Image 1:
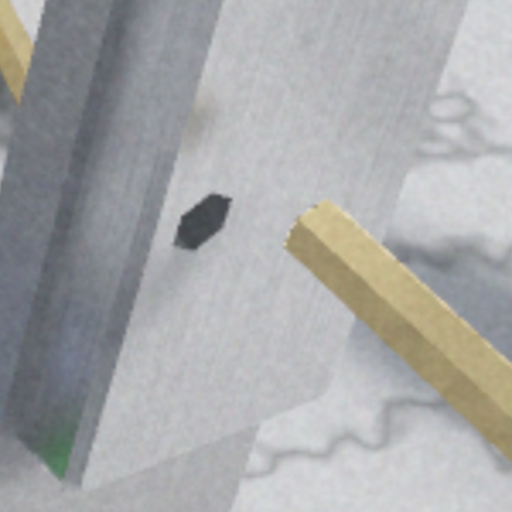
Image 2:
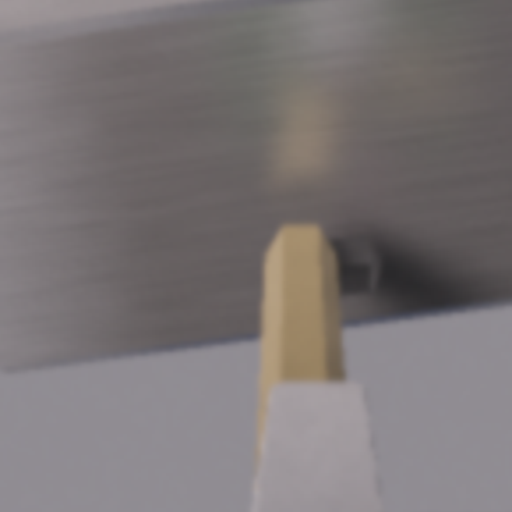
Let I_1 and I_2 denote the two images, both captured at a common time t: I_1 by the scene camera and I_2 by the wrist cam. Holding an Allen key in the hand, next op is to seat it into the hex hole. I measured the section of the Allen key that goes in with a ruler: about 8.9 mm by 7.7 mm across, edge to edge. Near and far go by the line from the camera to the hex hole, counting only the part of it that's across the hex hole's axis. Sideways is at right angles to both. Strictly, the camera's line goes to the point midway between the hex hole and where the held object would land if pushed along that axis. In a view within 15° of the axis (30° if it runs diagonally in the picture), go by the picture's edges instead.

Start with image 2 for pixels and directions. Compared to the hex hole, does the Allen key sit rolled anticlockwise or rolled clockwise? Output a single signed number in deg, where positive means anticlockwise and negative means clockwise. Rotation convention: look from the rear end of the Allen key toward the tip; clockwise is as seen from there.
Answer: -8.7
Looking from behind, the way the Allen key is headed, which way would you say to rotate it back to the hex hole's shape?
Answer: Counterclockwise.
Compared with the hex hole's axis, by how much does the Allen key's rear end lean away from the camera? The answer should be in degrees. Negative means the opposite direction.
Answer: 0.0
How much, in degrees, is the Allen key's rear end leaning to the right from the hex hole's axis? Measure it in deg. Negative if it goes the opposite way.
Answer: +2.0
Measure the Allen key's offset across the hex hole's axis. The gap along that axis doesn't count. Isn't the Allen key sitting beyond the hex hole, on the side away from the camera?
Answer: No
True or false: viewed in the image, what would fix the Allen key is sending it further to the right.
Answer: True
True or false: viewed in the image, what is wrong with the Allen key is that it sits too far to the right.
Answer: False
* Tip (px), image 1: [309, 225]
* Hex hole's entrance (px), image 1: [202, 222]
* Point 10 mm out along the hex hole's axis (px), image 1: [257, 272]
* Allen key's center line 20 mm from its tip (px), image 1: [427, 334]
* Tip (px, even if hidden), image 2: [300, 253]
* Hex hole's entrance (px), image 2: [349, 266]
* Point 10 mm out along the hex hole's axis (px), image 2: [349, 295]
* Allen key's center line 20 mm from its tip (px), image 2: [301, 317]
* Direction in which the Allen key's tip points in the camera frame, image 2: [-0.02, -0.28, 0.96]
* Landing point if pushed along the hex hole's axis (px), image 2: [303, 226]
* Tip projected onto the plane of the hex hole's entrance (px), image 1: [252, 175]
